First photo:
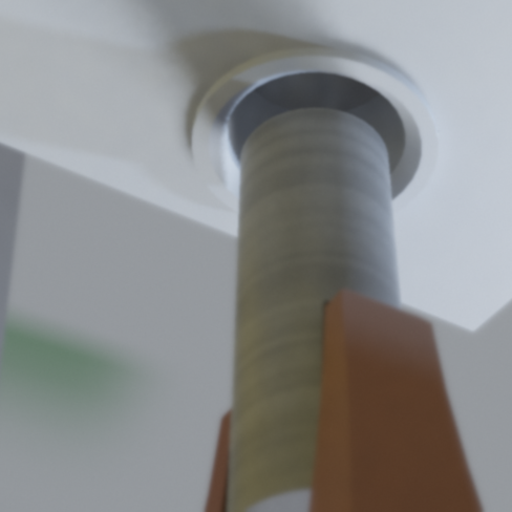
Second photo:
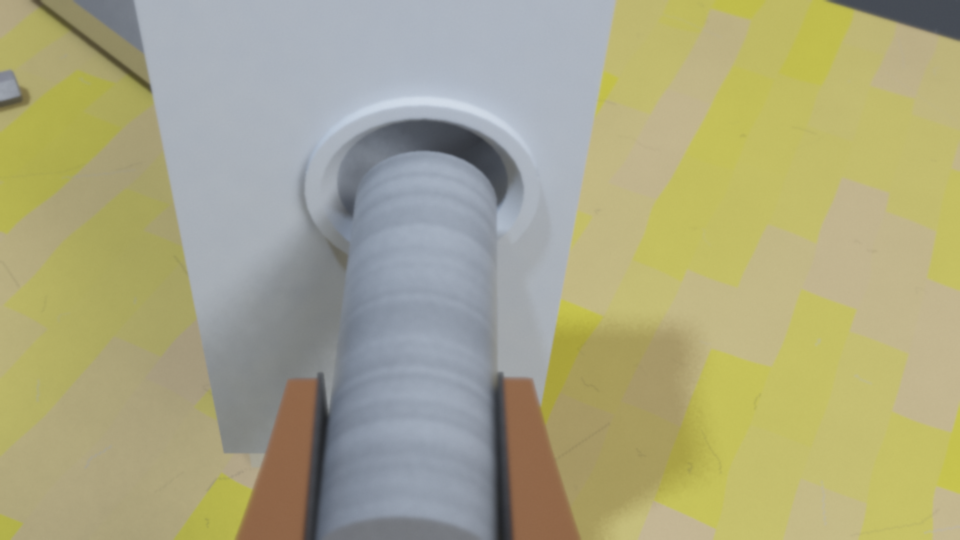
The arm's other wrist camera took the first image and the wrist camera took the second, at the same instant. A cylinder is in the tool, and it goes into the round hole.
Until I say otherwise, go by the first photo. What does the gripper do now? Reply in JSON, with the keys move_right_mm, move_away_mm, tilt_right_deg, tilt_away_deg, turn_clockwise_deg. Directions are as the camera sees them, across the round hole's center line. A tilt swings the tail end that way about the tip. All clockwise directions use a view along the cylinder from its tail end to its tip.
{"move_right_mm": 0.1, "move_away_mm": -0.5, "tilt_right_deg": -2, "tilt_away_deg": 1, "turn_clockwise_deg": 0}
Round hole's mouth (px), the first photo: [315, 151]
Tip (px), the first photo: [314, 164]
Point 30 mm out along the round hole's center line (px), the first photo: [311, 343]
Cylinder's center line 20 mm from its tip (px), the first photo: [317, 284]
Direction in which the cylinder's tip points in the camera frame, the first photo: [-0.07, -0.73, 0.68]
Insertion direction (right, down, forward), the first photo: [-0.03, -0.74, 0.67]
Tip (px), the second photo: [426, 205]
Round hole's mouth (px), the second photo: [422, 196]
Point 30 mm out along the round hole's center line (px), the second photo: [421, 379]
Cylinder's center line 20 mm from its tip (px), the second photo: [419, 320]
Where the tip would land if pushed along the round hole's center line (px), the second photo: [426, 195]
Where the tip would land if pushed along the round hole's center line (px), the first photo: [314, 154]
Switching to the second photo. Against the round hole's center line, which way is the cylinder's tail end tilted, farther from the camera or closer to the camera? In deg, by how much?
1 deg closer
